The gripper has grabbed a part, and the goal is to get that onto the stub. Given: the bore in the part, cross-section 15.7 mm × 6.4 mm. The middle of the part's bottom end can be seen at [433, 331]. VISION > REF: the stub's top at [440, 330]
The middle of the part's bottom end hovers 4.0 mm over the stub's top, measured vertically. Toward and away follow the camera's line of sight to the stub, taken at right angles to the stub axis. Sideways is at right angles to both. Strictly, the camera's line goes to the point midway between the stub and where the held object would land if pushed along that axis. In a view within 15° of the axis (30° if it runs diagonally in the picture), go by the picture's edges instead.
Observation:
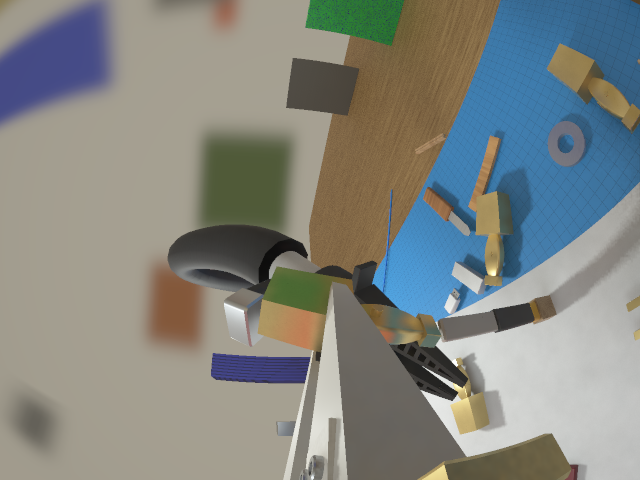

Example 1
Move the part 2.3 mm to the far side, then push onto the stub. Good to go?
Not yet. That move goes the wrong way. Swing the part's back end 13° toward the bottom of the picture and 3° to the near side, pivoting on its leading end. Twist it 30° clockwise, as seen from its back end. Move the part 2.3 mm to the near side. Then guide it straight on.
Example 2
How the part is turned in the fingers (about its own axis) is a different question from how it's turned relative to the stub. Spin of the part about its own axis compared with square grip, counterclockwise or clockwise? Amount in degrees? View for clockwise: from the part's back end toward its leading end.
clockwise, 4°
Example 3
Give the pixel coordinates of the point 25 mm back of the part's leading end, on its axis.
[396, 325]
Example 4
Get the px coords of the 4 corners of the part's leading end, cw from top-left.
[432, 315], [442, 336], [433, 348], [425, 327]
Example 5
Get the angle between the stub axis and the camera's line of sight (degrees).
52°
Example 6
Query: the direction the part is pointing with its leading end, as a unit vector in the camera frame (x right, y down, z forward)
[0.97, 0.24, 0.04]
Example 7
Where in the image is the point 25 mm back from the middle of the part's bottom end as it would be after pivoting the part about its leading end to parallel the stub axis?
[397, 335]
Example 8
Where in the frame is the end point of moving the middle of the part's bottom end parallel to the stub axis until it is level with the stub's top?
[438, 330]
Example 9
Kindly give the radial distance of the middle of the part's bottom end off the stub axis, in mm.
2.3 mm
